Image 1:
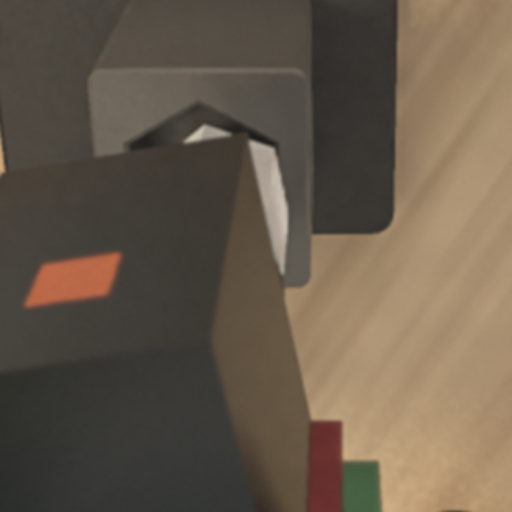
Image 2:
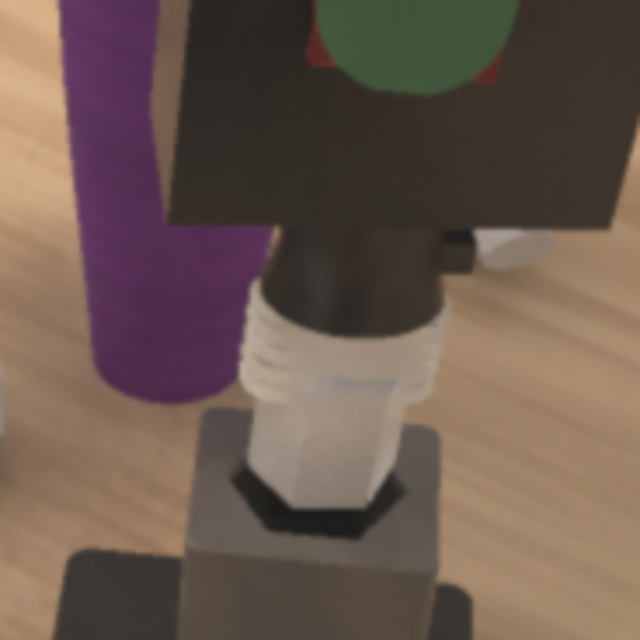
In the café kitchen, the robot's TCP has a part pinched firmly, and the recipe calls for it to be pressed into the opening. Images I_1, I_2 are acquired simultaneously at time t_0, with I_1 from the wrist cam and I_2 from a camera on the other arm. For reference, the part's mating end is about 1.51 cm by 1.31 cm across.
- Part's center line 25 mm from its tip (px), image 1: [197, 304]
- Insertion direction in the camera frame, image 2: [-0.01, 0.72, 0.69]
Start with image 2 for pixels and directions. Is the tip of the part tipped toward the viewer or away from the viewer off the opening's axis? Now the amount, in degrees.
1 degree away
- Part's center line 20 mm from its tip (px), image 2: [348, 311]
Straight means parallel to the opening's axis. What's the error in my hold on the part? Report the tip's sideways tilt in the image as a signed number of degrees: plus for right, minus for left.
-2°
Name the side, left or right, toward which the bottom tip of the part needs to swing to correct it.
right
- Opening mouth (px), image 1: [203, 184]
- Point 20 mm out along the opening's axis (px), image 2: [336, 325]
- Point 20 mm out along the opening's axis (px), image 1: [184, 265]
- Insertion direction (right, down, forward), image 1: [-0.01, -0.44, 0.90]
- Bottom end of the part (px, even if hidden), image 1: [221, 188]
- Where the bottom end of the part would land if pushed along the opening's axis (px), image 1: [221, 186]
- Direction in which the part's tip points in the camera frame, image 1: [0.00, -0.47, 0.88]
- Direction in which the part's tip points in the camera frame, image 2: [-0.04, 0.71, 0.71]
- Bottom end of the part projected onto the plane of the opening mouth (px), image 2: [319, 471]
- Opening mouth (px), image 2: [316, 483]
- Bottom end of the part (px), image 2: [320, 466]
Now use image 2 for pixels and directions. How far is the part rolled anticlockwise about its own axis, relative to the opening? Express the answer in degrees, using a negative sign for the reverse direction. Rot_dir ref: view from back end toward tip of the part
10
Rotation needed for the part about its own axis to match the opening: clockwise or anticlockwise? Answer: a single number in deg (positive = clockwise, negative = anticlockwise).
10
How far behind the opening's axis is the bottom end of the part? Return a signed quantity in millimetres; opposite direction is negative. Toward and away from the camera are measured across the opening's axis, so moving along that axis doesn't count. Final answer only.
2.0
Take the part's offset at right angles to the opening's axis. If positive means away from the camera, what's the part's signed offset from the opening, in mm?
+2.0 mm
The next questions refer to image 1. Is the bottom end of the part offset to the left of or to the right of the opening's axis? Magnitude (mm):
2.0 mm right
